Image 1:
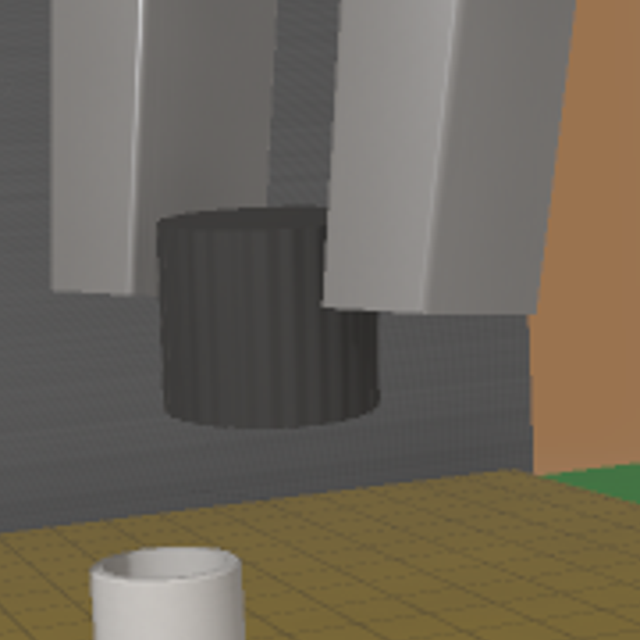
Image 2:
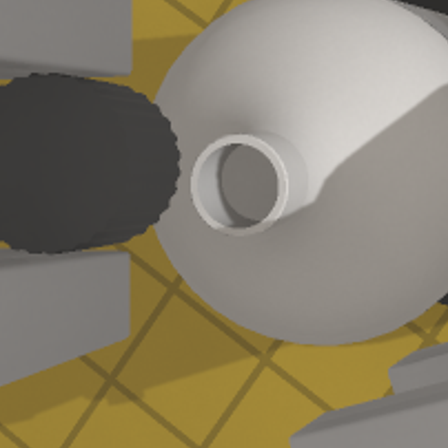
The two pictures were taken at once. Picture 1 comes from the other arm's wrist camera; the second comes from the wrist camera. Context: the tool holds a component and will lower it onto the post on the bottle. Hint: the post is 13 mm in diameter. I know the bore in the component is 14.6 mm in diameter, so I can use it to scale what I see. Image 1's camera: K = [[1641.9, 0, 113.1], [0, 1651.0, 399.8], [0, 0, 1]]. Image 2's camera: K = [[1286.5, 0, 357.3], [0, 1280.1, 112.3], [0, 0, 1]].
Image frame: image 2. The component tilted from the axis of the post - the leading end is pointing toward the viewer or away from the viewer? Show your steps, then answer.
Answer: If it were straight, the component would be seen about 25° from end-on
It's seen about 22° from end-on
Its tail end leans 25 - 22 = 3° toward the viewer, so its leading end points away from the viewer
Final answer: away
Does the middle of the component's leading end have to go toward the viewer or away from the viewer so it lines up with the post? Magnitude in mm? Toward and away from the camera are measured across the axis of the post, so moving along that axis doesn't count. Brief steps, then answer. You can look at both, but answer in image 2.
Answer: Image 2: leading end at [102, 163], post at [237, 186]
Image 1: leading end at [270, 404], post at [164, 563]
Let g be the gap along the axis, d the offset away from image 2's camera, and s the offset downward in image 2
s ≈ -5.8 mm
In image 2 it looks 14.7 mm out along the axis: 0.33 g + 0.94 d + 0.05 s = 14.7
In image 1 it looks 13.4 mm out along the axis: 0.97 g + 0.2 d + 0.1 s = 13.4
Solving: g = 12.0 mm, d = 11.7 mm
Final answer: toward, 11.7 mm
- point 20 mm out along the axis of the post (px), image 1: [149, 329]
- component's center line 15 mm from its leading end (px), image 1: [266, 236]
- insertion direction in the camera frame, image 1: [0.07, 0.99, 0.13]
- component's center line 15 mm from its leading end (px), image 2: [49, 163]
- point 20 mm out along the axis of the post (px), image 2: [178, 201]
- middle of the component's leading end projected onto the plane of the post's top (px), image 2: [142, 157]
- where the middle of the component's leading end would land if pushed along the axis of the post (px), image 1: [278, 535]
